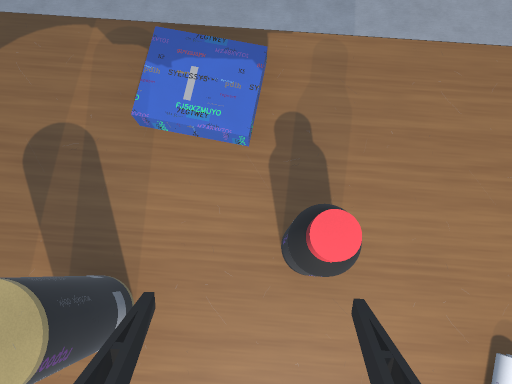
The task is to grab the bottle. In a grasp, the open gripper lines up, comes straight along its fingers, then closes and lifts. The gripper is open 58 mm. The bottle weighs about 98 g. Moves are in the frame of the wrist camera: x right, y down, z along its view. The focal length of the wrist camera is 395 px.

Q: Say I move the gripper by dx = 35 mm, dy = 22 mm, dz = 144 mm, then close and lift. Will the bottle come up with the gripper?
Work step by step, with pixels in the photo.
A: Open fingertips: (264, 273) and (352, 276)
Their height above the table: 50 mm
Way in: clear.
The fingers overlap it by 6 mm from their tips.
They only catch its edge, so the first finger pushes it aside.
Answer: No.

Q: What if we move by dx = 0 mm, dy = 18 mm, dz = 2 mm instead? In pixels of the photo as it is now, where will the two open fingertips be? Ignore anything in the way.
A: (156, 357) and (350, 363)

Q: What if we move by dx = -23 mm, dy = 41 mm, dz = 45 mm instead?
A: (127, 370) and (269, 375)

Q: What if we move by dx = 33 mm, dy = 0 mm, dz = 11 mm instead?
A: (265, 290) and (444, 296)

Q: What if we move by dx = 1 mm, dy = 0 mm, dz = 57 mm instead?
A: (190, 264) and (323, 268)

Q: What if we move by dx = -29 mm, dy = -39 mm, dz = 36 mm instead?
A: (103, 172) and (253, 176)
